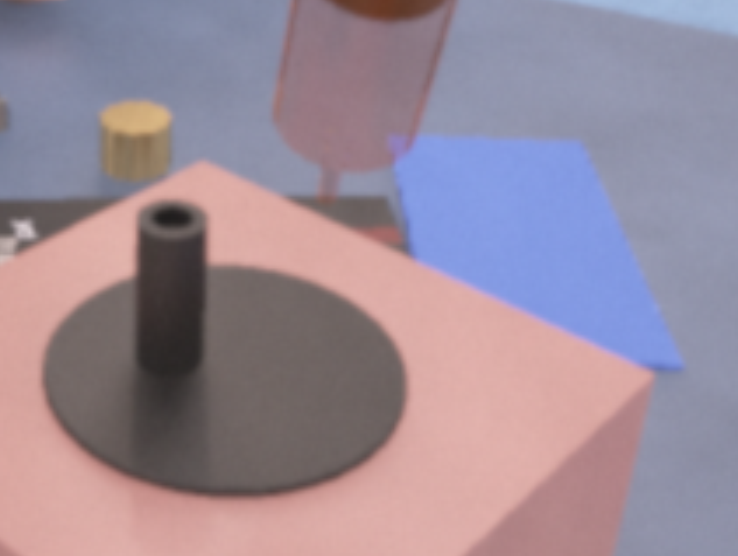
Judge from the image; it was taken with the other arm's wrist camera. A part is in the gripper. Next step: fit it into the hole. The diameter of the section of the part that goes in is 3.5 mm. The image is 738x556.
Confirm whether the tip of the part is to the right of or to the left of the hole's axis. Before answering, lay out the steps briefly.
Tip at (326, 197), hole at (172, 218)
Gap along the axis ≈ 4.5 mm
Pushed straight in, it lands at (323, 222)
Its miss has a component of 151.6 px to the right
Scale that way ≈ 6.37 px/mm
Offset = 151.6 / 6.37 = 23.8 mm
Answer: right
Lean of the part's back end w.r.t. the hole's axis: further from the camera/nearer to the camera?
nearer
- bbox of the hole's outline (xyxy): [150, 206, 194, 229]
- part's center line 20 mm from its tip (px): (346, 111)
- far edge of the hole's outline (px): (173, 206)
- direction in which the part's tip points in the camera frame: [-0.05, 0.66, 0.75]
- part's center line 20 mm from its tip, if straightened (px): (335, 82)
